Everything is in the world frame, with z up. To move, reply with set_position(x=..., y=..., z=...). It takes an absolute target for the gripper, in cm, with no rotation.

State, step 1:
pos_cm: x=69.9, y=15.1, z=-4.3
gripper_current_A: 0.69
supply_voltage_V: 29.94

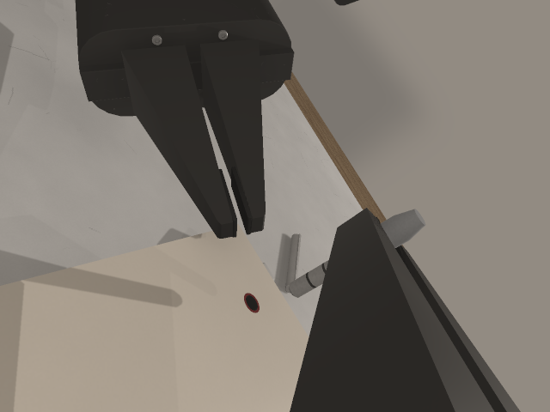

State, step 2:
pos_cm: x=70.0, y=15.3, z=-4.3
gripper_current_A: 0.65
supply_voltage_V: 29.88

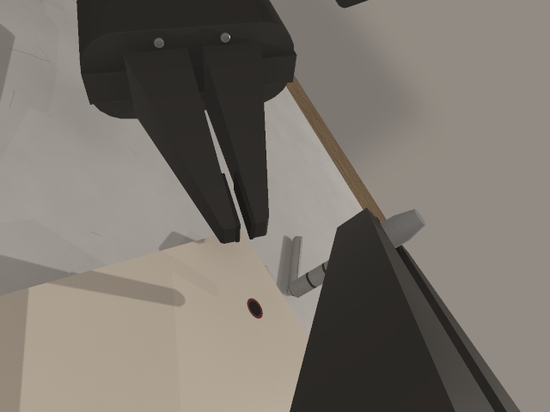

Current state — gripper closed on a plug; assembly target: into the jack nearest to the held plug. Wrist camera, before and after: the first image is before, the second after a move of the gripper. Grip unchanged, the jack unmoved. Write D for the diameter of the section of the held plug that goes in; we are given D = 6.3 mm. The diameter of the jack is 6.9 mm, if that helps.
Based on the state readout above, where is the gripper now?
x=70.0, y=15.3, z=-4.3
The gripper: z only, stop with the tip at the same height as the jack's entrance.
set_position(x=70.0, y=15.3, z=-6.3)
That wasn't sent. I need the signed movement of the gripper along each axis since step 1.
x=0.1, y=0.2, z=0.0
